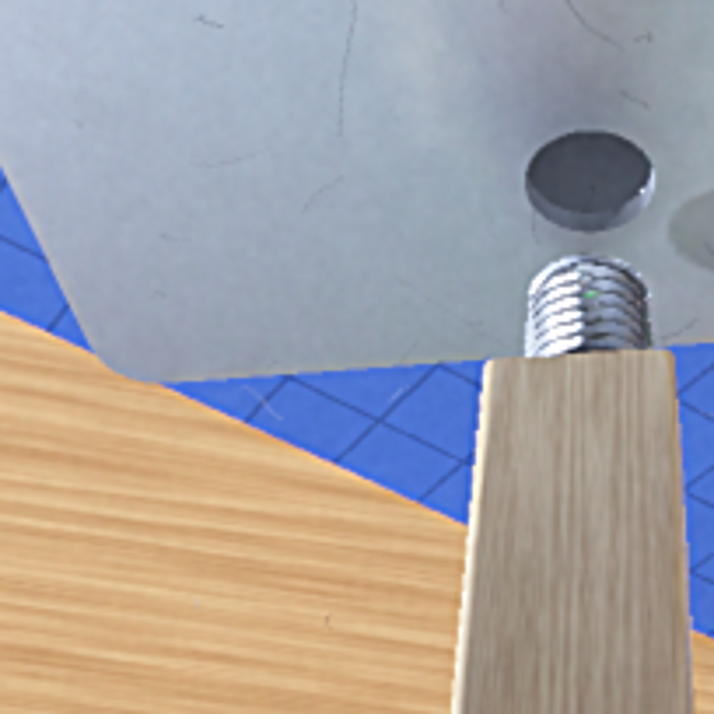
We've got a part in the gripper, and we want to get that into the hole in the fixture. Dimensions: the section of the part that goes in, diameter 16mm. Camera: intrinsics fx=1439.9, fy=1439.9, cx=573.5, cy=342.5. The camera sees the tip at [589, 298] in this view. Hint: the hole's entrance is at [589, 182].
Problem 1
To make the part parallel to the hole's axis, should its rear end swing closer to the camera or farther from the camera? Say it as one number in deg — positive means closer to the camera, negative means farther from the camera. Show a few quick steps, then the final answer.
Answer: If it were straight, the part would be seen about 44° from end-on
It's seen about 40° from end-on
Its rear end leans 44 - 40 = 4° closer to the camera, so its tip points farther from the camera
=> -4

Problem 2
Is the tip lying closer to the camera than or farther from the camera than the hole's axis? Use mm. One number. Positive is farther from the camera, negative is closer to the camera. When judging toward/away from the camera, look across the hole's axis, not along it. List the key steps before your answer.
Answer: Tip at [589, 298], hole at [589, 182]
Gap along the axis ≈ 9.1 mm
Pushed straight in, it lands at [588, 251]
Its miss has a component of 68.2 px farther from the camera
Scale that way ≈ 5.83 px/mm
Offset = 68.2 / 5.83 = 11.7 mm
=> +11.7

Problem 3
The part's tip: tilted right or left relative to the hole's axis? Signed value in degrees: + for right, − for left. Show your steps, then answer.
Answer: Tip at [589, 298]
50 mm back along its center line: [583, 610]
If it were straight, that would be at [595, 630]
The difference has a component of 11.6 px left
At about 9.64 px/mm, that's 11.6 / 9.64 = 1.2 mm
Its rear end leans asin(1.2 / 50) = 1° that way, so its tip points right
=> +1
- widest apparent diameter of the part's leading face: 112 px
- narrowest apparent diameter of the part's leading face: 86 px
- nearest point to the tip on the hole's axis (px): [590, 230]
